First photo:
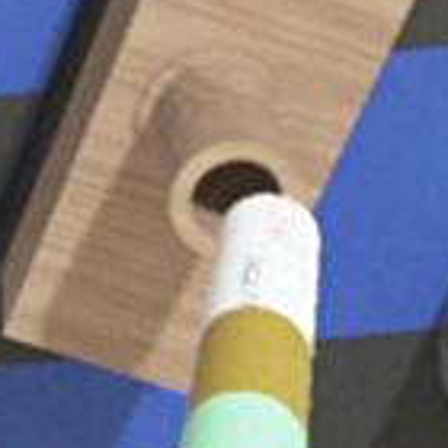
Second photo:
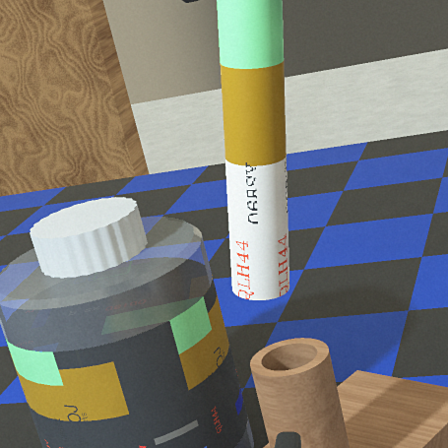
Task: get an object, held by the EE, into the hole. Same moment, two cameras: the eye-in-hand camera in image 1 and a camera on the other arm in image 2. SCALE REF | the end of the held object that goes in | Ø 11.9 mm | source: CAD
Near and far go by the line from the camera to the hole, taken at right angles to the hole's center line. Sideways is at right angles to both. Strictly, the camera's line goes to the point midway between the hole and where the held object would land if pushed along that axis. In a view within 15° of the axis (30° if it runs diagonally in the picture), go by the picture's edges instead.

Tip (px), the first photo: [267, 240]
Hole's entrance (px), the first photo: [236, 202]
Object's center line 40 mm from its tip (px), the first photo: [247, 409]
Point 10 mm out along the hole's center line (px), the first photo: [246, 235]
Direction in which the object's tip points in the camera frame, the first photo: [0.23, -0.42, 0.88]
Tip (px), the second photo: [260, 287]
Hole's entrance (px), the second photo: [289, 356]
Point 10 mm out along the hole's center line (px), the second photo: [279, 315]
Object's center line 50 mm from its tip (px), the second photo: [251, 44]
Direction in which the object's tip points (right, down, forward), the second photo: [0.06, 0.90, 0.43]
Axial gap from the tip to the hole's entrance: 18.0 mm
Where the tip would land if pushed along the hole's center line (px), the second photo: [278, 363]
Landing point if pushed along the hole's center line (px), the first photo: [248, 180]
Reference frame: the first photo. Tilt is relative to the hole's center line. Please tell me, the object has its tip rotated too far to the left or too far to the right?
Too far to the right.
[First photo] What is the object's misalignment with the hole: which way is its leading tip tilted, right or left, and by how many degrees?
Right, 10 degrees
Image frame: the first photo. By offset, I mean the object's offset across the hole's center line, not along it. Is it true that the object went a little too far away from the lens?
No
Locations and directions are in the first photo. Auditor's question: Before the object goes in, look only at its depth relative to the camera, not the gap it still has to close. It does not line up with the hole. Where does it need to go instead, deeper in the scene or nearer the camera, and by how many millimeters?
Deeper in the scene, 2.5 mm
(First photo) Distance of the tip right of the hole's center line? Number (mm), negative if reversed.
2.3
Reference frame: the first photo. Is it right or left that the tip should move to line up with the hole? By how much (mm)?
Left, 2.3 mm
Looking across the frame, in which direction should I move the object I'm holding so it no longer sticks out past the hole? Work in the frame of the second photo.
To the right.
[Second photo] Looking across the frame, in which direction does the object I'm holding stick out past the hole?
To the left.
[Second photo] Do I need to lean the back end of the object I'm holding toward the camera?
No.
